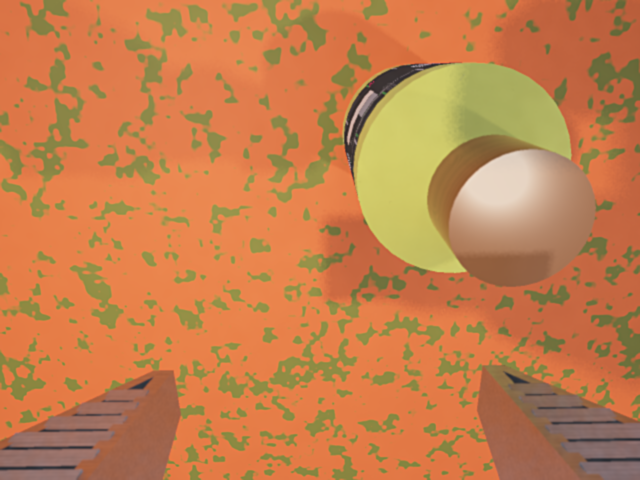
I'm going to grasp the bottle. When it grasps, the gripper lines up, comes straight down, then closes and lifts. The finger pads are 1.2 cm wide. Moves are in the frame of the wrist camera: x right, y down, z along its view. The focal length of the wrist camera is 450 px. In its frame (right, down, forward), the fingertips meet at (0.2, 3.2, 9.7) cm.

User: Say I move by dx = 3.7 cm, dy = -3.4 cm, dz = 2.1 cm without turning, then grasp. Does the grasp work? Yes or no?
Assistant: Yes

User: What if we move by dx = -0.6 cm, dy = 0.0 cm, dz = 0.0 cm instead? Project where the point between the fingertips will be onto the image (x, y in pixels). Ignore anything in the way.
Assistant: (300, 390)

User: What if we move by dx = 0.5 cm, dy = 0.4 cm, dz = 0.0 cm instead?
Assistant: (352, 407)
